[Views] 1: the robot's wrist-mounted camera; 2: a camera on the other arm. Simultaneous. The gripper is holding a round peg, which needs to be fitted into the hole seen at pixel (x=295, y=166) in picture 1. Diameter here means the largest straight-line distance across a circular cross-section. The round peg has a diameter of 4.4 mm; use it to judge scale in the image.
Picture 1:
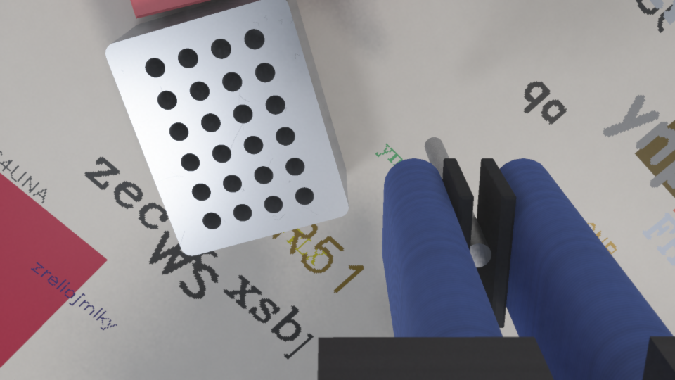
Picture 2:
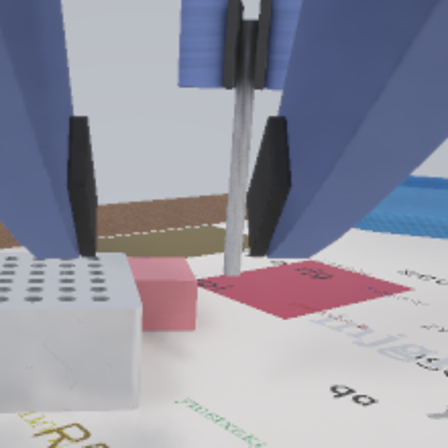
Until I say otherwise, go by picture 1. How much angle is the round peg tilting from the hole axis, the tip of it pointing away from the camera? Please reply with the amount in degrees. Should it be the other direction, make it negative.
0
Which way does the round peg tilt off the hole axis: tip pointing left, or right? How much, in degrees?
0 deg
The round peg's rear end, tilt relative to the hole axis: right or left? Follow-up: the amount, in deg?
0 deg
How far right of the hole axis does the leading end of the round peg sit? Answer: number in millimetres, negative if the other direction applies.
33.7
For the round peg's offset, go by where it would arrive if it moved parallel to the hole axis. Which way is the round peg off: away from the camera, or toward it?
toward
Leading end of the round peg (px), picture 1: [433, 146]
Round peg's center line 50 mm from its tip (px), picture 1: [469, 233]
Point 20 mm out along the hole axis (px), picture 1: [291, 197]
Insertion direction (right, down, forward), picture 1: [-0.01, -0.36, 0.93]
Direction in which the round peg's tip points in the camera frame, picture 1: [-0.01, -0.36, 0.93]
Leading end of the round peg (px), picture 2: [231, 274]
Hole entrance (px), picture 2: [98, 289]
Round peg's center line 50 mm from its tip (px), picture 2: [247, 62]
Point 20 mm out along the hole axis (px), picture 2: [99, 210]
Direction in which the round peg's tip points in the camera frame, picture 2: [-0.03, 0.93, 0.36]
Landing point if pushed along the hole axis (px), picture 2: [230, 291]
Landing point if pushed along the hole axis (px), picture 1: [431, 140]
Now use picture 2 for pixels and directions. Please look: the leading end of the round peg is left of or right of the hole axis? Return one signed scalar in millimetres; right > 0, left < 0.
33.7
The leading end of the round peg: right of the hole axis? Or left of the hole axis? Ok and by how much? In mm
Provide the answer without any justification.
Right, 33.7 mm
